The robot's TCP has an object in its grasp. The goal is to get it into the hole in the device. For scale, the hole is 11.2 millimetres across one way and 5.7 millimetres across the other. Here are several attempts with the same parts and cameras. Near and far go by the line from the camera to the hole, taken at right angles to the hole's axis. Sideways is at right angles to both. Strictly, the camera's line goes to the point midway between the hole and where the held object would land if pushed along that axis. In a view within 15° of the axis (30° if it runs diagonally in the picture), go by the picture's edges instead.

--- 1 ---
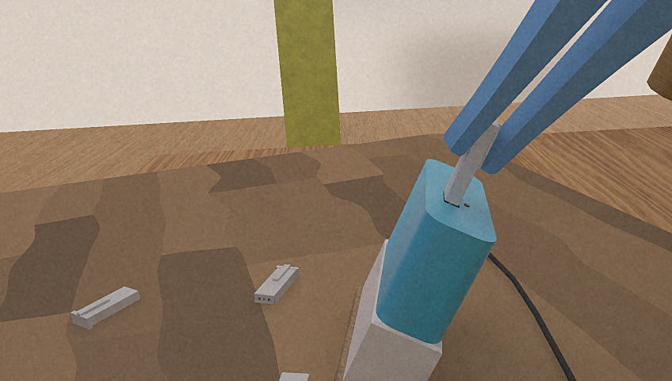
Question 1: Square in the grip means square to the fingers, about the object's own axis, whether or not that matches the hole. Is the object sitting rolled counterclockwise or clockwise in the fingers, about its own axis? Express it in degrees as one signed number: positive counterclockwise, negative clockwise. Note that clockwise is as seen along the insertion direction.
-26

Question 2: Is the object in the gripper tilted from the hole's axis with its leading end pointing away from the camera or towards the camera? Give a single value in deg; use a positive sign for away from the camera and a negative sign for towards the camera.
0

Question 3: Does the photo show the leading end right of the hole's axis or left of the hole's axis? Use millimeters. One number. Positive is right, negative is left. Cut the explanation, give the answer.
-0.3

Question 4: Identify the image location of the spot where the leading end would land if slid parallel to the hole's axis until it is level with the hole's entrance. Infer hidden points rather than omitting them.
(450, 198)

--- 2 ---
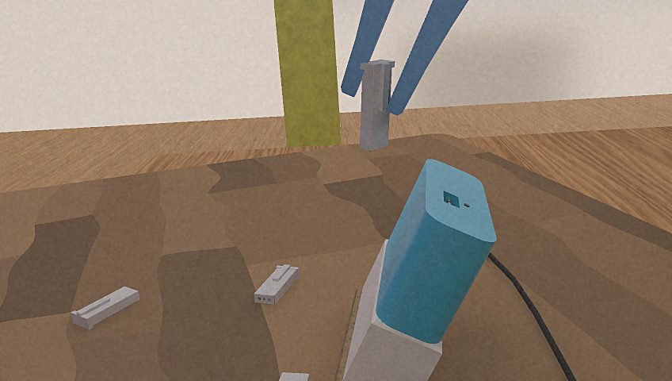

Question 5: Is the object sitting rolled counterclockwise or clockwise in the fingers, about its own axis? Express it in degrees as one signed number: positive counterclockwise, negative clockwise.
-31

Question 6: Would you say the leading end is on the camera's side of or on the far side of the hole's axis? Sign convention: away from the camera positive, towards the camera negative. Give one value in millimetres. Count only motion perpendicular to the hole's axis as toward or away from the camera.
5.2

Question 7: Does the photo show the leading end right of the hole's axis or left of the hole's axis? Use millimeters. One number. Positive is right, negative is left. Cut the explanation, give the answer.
-31.3

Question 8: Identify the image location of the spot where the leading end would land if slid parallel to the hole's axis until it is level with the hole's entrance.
(369, 156)

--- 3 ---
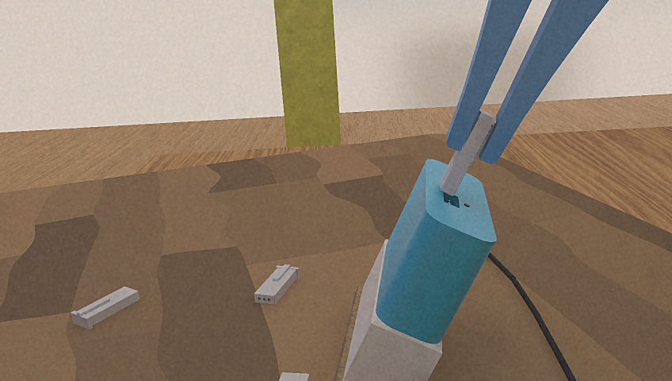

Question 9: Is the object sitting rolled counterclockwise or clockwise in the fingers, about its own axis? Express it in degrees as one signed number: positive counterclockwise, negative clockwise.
0

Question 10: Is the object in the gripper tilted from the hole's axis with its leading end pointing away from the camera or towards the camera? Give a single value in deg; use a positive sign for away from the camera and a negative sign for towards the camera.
-5

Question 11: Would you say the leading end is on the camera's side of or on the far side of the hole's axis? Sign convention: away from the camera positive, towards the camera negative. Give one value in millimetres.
5.0

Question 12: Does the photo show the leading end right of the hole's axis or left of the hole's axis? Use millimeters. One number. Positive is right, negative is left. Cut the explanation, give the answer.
-3.1

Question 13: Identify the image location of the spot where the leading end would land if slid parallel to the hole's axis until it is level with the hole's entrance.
(444, 191)

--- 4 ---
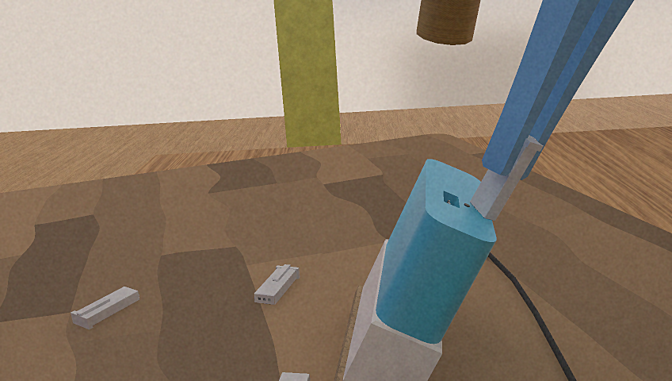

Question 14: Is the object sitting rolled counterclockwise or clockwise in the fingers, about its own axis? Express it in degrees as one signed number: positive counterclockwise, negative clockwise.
-23

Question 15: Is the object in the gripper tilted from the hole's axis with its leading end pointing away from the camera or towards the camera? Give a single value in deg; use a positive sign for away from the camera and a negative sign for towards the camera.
1

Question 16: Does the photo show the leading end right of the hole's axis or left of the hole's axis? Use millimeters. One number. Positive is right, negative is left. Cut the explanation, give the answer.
10.9

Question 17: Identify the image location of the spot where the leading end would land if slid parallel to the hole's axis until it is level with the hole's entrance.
(481, 212)

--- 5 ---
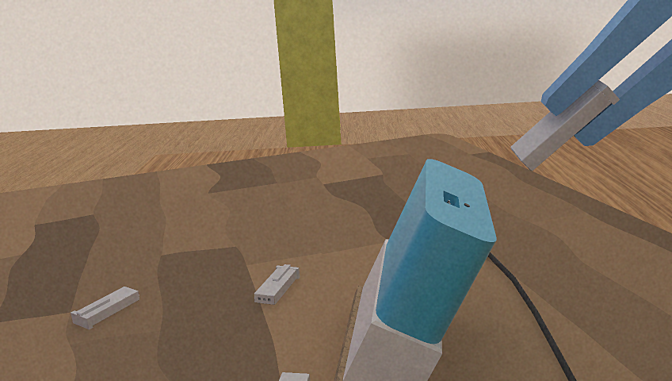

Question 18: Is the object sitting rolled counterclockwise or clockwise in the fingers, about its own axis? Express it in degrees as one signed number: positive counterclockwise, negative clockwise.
13

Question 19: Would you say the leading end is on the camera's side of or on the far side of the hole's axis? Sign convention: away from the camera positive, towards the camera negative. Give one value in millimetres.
-20.0

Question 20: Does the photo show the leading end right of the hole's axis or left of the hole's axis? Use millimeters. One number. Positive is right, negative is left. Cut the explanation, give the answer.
13.0

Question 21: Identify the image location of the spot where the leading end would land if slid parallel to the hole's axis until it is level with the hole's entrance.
(479, 235)

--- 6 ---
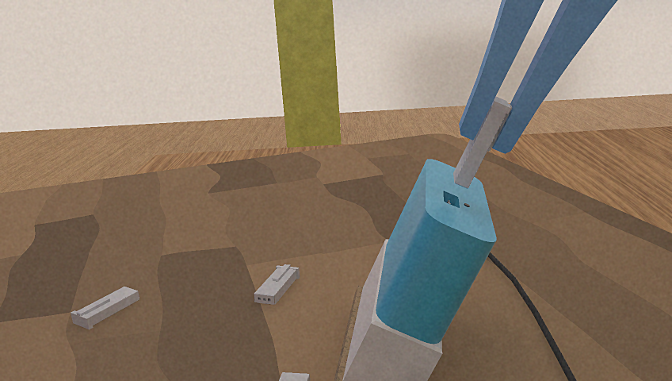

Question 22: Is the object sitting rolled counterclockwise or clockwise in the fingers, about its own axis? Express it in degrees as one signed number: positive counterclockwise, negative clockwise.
0

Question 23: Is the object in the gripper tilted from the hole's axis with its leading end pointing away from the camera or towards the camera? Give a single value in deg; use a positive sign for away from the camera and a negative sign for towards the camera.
0

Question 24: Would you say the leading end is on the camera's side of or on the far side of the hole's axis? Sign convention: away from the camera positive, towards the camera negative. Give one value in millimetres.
0.0

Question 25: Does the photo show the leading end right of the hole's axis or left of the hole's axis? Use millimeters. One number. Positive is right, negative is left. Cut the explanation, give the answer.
0.0

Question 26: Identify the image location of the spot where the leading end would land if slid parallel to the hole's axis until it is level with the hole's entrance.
(451, 199)

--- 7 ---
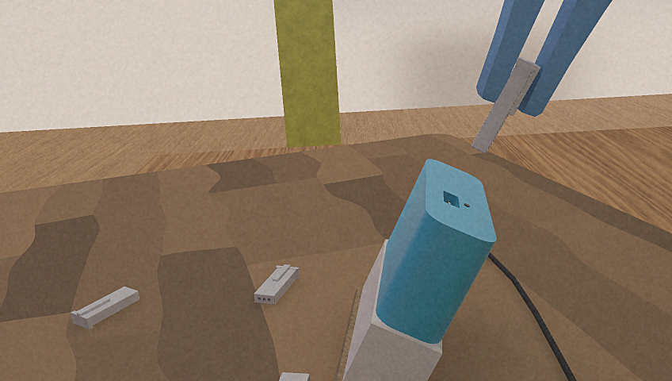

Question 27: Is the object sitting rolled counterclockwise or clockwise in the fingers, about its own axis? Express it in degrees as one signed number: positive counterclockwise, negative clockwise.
-24

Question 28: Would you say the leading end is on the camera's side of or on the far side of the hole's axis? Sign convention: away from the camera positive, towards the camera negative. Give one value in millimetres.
-7.8

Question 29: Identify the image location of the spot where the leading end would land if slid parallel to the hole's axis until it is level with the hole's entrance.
(450, 206)
